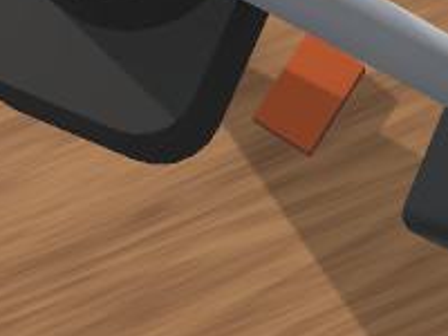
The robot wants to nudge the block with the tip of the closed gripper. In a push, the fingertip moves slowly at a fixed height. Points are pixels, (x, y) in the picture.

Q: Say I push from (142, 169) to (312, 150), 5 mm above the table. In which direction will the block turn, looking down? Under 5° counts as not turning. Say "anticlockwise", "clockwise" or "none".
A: anticlockwise
